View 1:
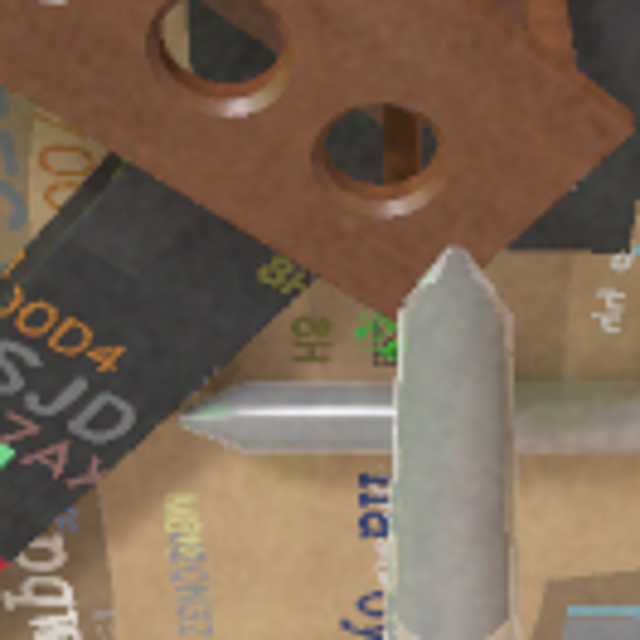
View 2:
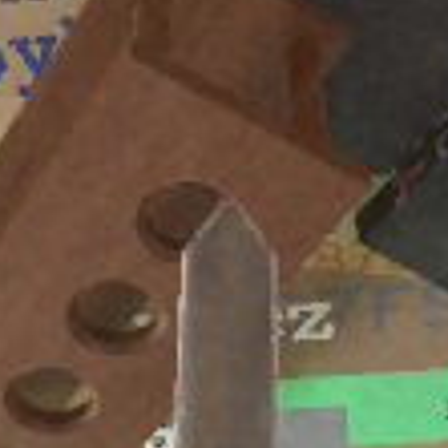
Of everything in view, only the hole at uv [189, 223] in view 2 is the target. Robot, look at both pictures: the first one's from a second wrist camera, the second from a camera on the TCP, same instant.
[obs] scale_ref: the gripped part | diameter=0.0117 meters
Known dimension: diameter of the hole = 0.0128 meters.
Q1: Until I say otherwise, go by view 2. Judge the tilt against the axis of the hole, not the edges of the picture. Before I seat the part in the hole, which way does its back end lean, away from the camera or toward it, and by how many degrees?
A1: Away from the camera, by 2 degrees.
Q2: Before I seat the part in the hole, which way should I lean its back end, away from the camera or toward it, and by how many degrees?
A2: Toward the camera, by 2 degrees.
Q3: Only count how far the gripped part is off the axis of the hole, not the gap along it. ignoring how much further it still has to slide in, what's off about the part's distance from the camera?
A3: it's too close
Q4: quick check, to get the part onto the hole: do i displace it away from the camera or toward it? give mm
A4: away from the camera, 9 mm
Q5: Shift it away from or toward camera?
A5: Away
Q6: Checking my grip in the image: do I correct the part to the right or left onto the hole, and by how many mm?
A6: Left, 5 mm
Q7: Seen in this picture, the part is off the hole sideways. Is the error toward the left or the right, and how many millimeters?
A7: Toward the right, 5 mm
